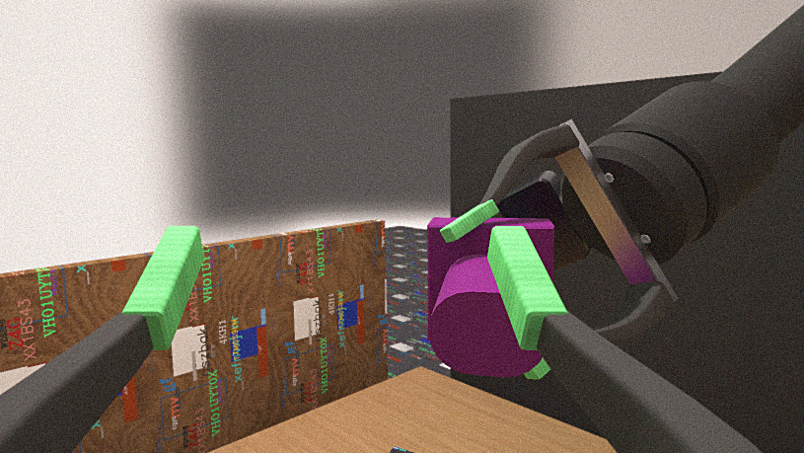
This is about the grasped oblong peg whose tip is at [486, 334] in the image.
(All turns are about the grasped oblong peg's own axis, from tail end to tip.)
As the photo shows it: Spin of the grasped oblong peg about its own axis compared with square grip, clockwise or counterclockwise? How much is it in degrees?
30 degrees clockwise
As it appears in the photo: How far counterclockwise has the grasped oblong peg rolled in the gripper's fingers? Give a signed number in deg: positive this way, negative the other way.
-30
